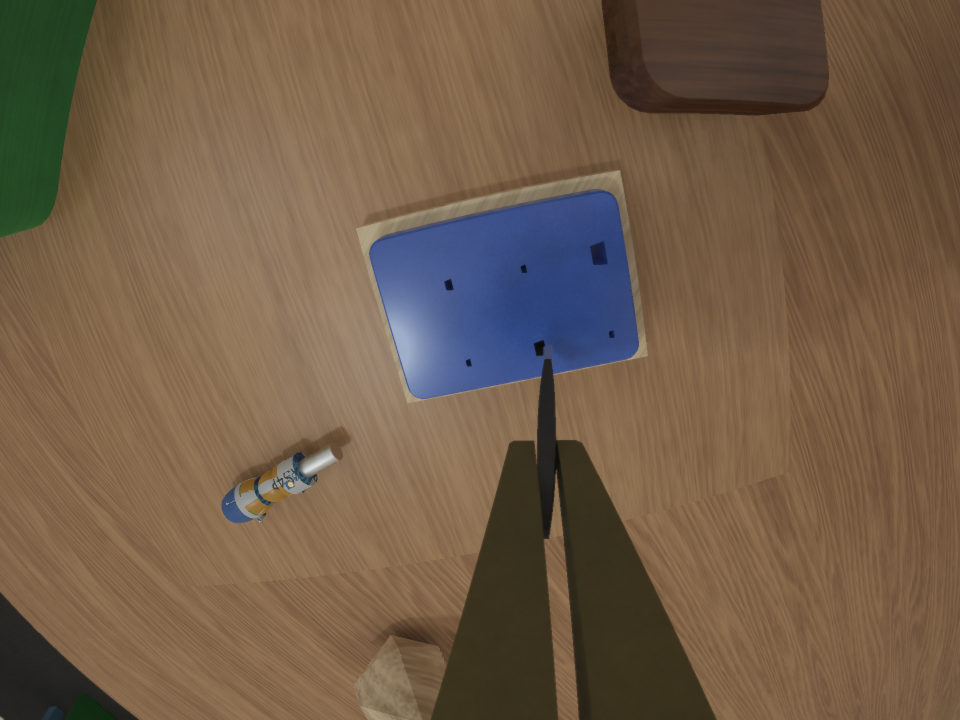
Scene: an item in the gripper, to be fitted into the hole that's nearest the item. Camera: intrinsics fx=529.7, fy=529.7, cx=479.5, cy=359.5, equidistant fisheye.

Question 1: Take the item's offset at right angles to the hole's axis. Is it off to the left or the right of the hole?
right

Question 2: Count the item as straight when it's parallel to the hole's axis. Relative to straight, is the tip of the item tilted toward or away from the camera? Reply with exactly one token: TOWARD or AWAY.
TOWARD

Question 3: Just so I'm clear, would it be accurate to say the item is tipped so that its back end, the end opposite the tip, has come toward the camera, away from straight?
No

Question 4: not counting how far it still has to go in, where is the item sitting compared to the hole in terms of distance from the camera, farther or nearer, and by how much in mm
nearer, 1 mm

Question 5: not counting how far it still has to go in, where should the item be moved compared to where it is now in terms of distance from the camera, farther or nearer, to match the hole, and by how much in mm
farther, 1 mm

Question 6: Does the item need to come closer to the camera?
No.

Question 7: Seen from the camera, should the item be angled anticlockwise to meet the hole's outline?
Yes

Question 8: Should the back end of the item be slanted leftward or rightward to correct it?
It should be slanted rightward.

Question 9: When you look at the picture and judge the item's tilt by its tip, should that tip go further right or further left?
The tip should go further left.

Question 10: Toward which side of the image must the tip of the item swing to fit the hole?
Left
